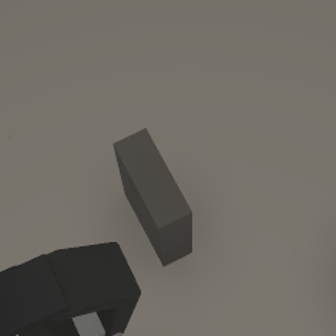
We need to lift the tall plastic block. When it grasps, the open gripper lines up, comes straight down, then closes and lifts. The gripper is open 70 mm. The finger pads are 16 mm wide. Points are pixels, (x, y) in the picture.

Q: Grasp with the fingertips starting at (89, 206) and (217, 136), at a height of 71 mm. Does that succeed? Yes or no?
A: No
